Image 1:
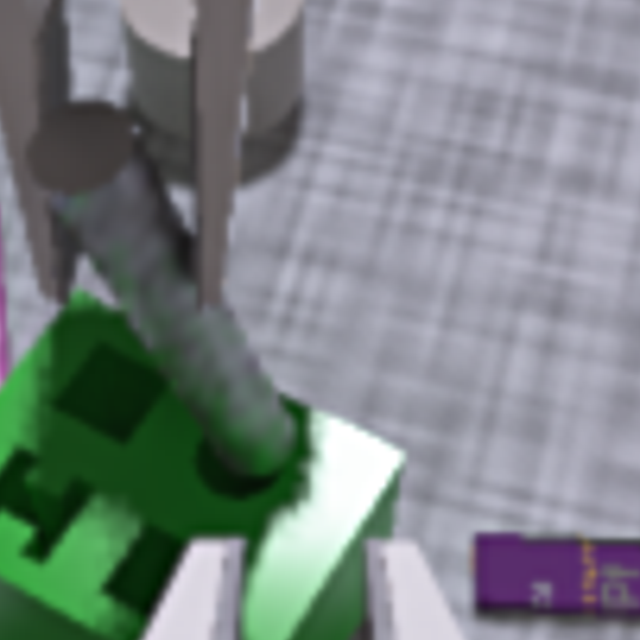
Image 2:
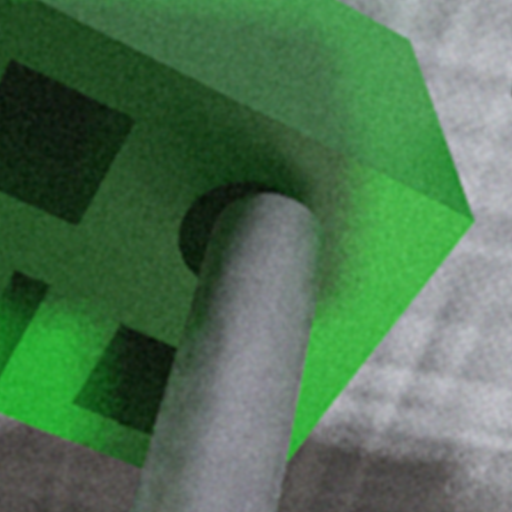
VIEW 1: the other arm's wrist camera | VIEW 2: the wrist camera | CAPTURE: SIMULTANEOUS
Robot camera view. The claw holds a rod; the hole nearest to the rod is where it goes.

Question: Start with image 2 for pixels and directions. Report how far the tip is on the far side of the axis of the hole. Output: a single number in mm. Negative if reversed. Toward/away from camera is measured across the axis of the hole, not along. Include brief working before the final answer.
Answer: Image 2: tip at (268, 243), hole at (241, 238)
Image 1: tip at (256, 439), hole at (239, 459)
Let g be the gap along the axis, d the offset away from image 2's camera, and s the offset to the right in image 2
s ≈ 3.3 mm
In image 2 it looks 1.0 mm out along the axis: 0.52 g + 0.85 d - 0.02 s = 1.0
In image 1 it looks 3.4 mm out along the axis: 0.46 g - 0.89 d + 0.02 s = 3.4
Solving: g = 4.4 mm, d = -1.5 mm
Answer: -1.5
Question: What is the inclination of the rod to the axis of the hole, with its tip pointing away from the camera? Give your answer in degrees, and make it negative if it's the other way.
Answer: -3
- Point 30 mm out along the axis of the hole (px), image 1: (233, 375)
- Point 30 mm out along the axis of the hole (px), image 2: (255, 381)
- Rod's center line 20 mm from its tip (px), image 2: (243, 348)
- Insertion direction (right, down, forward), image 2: [0.00, -0.67, 0.74]
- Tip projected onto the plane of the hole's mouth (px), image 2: (266, 224)
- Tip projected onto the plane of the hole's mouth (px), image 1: (256, 450)
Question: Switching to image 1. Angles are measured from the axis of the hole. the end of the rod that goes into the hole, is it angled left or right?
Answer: right
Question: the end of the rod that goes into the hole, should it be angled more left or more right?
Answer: left
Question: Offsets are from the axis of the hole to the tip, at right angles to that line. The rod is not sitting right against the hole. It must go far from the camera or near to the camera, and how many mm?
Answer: Near to the camera, by 1.5 mm.
